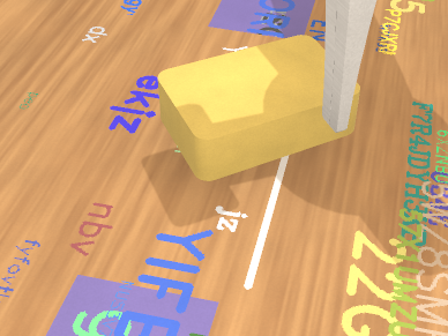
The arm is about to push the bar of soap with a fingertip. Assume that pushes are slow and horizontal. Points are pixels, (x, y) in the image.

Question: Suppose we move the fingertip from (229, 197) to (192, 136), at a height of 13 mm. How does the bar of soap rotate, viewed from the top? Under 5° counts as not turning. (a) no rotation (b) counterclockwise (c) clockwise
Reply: c
